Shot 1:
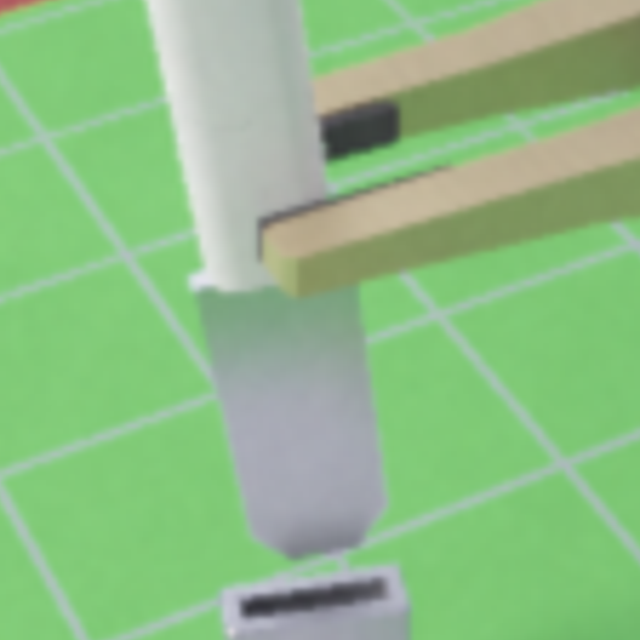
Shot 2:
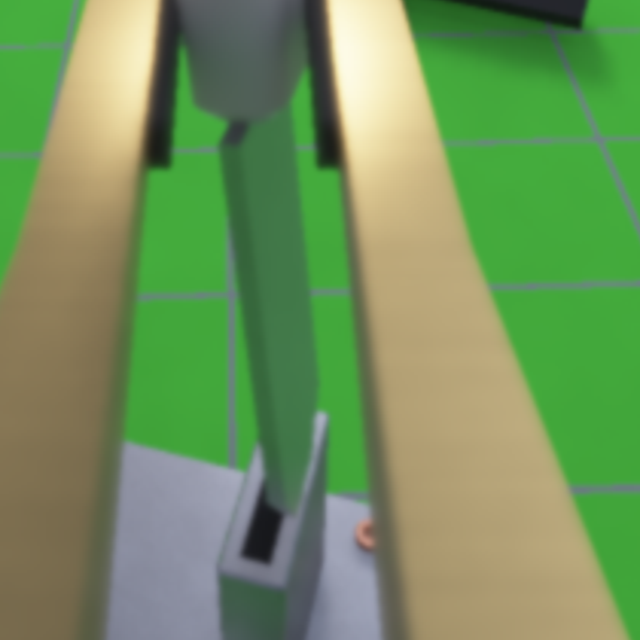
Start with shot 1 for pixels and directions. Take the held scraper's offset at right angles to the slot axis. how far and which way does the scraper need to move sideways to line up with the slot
2 mm left
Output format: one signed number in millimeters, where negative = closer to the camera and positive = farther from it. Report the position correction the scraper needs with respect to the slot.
-4
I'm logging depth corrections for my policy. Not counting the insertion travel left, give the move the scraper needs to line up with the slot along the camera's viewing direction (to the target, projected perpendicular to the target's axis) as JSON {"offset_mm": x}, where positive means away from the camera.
{"offset_mm": -4}
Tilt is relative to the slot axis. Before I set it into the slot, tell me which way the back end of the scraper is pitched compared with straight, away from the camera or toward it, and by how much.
Toward the camera by 8°
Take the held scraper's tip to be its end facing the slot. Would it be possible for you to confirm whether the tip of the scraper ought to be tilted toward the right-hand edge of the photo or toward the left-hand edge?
It ought to be tilted toward the left-hand edge.
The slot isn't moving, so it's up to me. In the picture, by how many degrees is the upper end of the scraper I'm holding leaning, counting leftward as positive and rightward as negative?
5°
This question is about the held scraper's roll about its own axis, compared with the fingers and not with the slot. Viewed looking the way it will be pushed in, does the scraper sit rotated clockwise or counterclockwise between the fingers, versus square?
clockwise
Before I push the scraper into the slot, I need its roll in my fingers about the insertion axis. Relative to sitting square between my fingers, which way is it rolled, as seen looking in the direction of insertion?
Clockwise
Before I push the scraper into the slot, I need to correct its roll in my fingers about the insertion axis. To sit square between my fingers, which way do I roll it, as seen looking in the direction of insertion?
Counterclockwise
